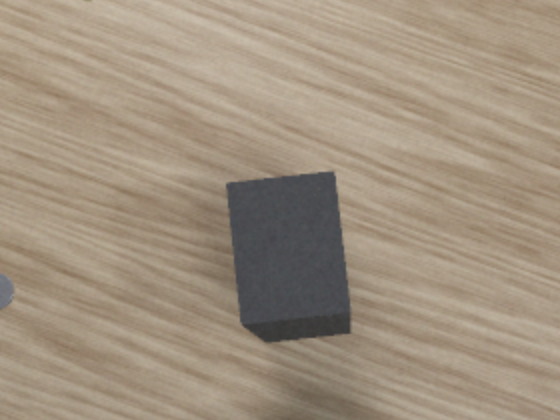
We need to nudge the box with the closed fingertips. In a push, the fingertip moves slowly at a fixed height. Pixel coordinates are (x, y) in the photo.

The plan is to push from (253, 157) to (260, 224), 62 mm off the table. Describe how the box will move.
It slides, and turns counterclockwise by about 10° (seen from above).
